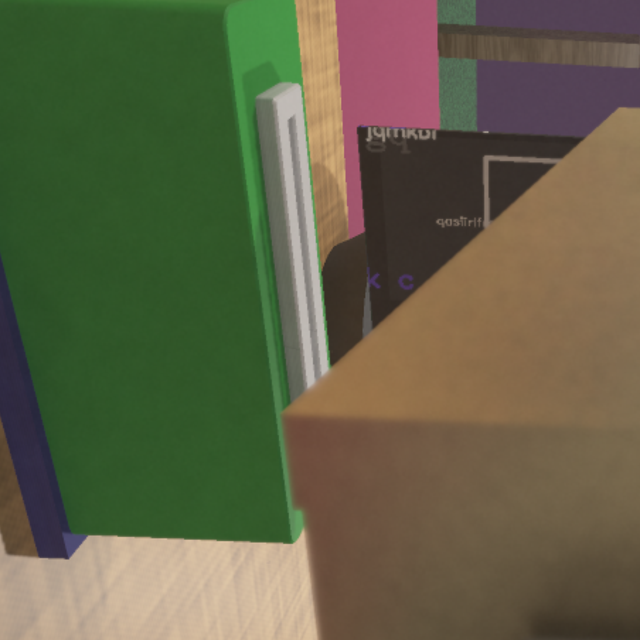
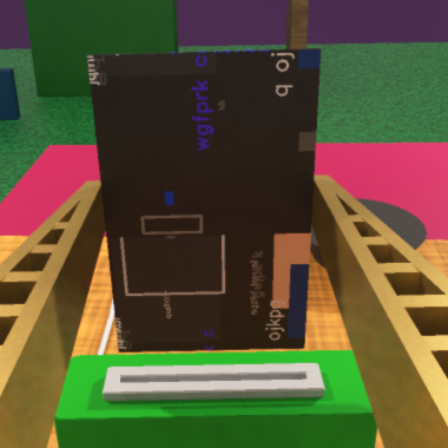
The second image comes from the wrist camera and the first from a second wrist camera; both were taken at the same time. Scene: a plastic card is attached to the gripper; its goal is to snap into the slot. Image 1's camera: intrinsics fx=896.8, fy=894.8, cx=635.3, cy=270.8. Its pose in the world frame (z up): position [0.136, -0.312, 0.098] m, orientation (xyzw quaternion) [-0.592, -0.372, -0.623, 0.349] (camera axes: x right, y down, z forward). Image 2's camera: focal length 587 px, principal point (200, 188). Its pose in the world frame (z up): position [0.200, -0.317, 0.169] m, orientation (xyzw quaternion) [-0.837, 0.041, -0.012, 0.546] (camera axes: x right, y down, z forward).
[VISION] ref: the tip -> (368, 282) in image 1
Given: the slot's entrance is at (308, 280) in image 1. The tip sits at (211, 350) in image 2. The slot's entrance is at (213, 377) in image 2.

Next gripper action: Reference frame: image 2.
It's lined up and straight, so guide it straight in.
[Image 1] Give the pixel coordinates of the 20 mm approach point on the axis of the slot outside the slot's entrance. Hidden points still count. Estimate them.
(427, 286)
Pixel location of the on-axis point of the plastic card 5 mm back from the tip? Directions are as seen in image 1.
(398, 284)
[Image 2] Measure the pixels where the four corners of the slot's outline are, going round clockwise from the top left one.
(120, 376), (305, 372), (307, 378), (119, 381)
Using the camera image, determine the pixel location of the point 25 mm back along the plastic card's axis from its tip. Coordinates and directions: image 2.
(209, 276)
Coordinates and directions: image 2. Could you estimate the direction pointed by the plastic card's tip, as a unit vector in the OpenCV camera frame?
[0.03, 0.91, 0.40]
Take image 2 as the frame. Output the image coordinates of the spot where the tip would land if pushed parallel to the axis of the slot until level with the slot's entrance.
(212, 377)
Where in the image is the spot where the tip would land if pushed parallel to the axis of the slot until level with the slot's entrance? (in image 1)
(307, 279)
